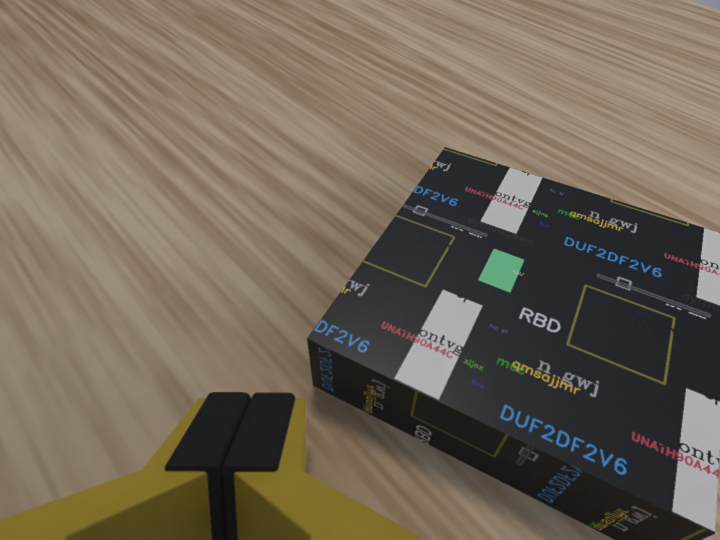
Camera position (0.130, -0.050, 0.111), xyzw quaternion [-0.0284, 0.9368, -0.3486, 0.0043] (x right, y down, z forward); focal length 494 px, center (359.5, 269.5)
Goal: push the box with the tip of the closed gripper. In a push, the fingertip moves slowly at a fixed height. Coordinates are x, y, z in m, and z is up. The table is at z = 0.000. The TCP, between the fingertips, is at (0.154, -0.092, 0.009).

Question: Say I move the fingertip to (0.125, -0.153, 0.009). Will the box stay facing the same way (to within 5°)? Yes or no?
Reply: No

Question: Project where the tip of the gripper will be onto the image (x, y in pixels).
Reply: (392, 231)

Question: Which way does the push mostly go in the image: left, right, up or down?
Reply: up

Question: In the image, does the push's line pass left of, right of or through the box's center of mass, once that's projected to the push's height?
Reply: Left of it

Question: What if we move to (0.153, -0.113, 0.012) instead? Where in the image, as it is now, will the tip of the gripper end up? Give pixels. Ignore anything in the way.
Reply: (275, 335)
